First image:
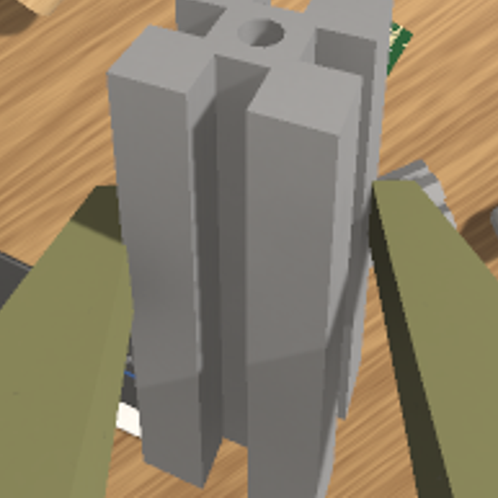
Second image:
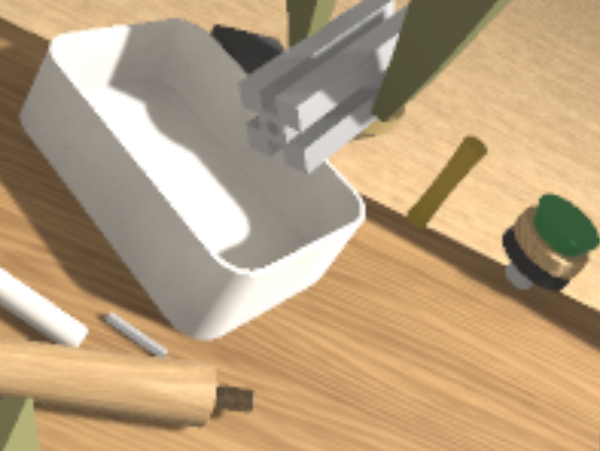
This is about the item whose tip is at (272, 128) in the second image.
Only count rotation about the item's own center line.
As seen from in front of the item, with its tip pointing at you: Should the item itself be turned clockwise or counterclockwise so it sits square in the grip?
clockwise

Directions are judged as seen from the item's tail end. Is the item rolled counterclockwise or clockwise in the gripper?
clockwise

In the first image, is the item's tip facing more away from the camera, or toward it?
away

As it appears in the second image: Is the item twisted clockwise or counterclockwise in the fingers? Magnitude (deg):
22 degrees counterclockwise

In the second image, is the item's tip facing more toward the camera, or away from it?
toward
